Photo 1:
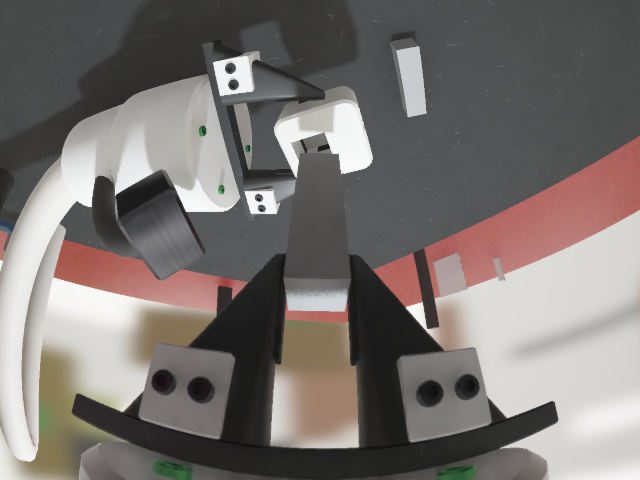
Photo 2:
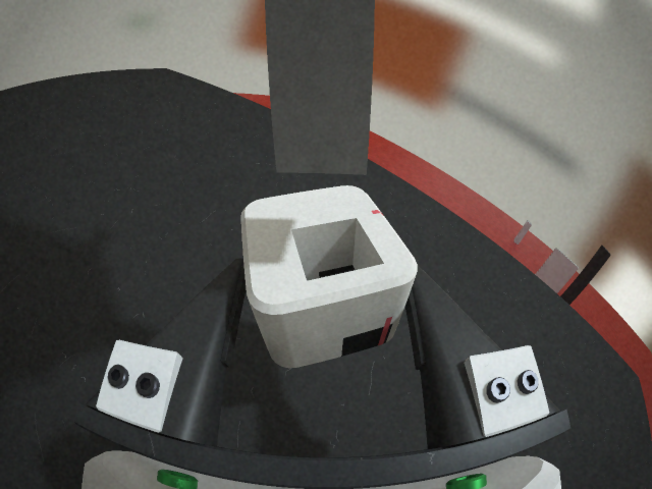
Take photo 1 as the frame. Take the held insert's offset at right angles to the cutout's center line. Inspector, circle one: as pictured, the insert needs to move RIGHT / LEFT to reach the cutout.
Left

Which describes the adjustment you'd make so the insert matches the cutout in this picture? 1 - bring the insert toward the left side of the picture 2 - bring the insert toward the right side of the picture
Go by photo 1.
1

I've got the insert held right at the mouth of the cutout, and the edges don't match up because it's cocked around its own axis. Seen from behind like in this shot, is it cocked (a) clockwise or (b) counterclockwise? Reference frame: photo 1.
a

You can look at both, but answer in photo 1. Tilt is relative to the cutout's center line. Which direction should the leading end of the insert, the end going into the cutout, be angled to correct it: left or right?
right

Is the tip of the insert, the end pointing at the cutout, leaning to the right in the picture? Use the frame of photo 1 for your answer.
No

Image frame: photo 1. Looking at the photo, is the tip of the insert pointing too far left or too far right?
It's pointing too far left.

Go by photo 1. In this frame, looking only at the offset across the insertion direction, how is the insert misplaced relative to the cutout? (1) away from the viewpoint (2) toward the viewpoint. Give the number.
2

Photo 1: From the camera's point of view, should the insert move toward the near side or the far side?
Toward the far side.

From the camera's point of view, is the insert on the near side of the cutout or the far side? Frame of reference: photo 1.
The near side.
